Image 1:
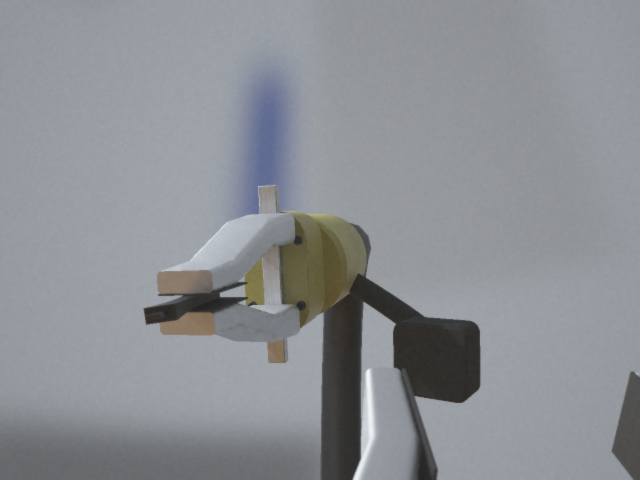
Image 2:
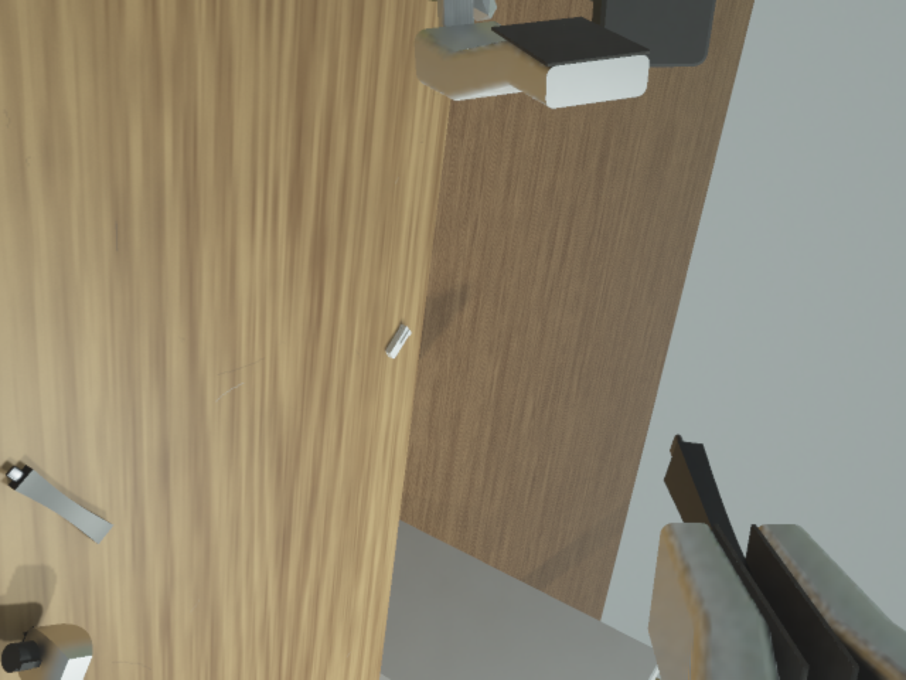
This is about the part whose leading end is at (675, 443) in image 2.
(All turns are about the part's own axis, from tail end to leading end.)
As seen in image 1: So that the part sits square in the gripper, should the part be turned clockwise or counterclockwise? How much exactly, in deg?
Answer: Clockwise, 6°
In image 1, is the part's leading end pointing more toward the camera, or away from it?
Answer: Toward
